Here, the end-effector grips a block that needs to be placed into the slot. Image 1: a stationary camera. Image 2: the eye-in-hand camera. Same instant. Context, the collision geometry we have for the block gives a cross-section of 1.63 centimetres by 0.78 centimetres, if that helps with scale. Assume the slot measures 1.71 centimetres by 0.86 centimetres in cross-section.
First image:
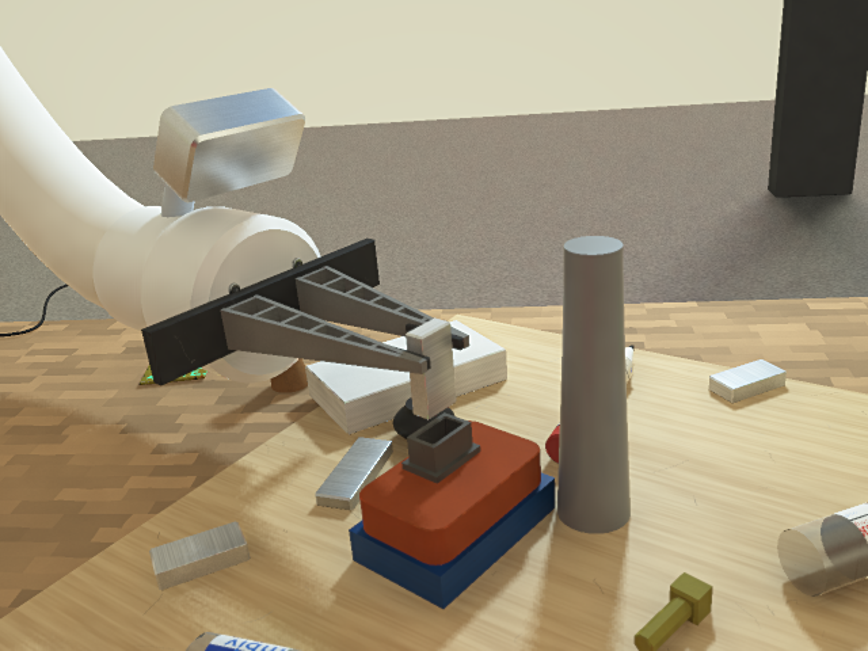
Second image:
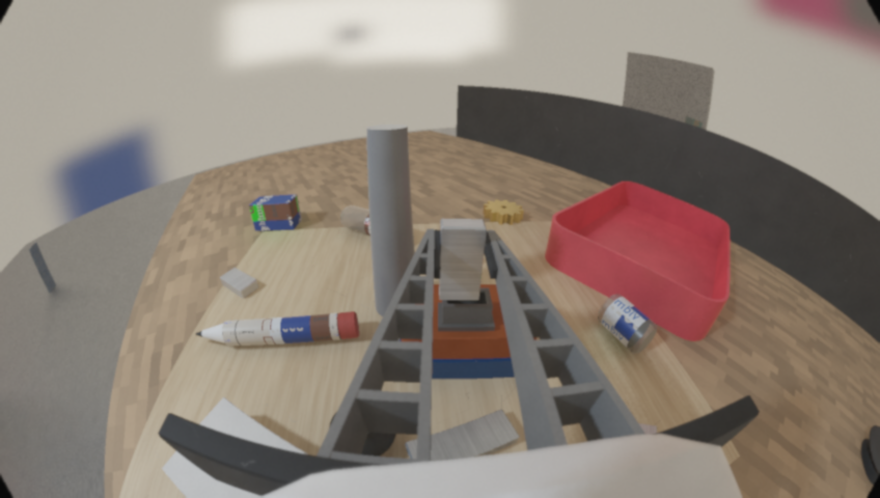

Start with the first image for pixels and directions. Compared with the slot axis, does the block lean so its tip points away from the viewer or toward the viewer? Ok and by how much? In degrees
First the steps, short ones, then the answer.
If it were straight, the block would be seen about 61° from end-on
It's seen about 61° from end-on
Its upper end leans 61 - 61 = 0°
Answer: 0°
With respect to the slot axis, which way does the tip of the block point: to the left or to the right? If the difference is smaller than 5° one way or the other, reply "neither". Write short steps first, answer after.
Tip at (435, 409)
30 mm back along its center line: (428, 336)
If it were straight, that would be at (428, 336)
The difference has a component of 0.0 px to the left
At about 2.78 px/mm, that's 0.0 / 2.78 = 0.0 mm
Its upper end leans asin(0.0 / 30) = 0° that way
Answer: neither
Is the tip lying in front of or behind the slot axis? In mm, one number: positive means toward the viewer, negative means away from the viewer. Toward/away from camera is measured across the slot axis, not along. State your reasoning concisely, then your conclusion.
The first image: tip at (435, 409), slot at (439, 429)
The second image: tip at (458, 295), slot at (466, 296)
Let g be the gap along the axis, d the offset away from the first image's camera, and s the offset to the right in the first image
s ≈ -0.8 mm
In the first image it looks 7.7 mm out along the axis: 0.86 g + 0.51 d = 7.7
In the second image it looks 0.4 mm out along the axis: 0.78 g - 0.49 d + 0.4 s = 0.4
Solving: g = 5.1 mm, d = 6.6 mm
Answer: -6.6
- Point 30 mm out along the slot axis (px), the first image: (433, 356)
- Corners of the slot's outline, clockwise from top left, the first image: (415, 436), (445, 416), (462, 422), (433, 443)
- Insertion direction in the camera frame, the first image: [0.08, 0.91, 0.40]
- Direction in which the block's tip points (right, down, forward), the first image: [0.08, 0.91, 0.40]
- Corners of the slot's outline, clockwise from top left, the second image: (447, 290), (484, 290), (487, 303), (447, 303)
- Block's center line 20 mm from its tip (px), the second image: (461, 254)
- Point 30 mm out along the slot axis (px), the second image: (472, 237)
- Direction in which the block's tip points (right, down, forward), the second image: [-0.02, 0.86, 0.51]
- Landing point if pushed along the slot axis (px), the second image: (457, 304)
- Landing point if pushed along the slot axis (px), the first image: (436, 420)
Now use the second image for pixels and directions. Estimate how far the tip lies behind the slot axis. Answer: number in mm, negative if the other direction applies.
-5.6
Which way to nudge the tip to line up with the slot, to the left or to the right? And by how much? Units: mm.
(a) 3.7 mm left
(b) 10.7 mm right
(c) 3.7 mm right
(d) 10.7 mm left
c
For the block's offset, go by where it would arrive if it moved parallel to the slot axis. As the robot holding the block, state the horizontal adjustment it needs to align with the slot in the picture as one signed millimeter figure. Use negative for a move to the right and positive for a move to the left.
-3.7 mm
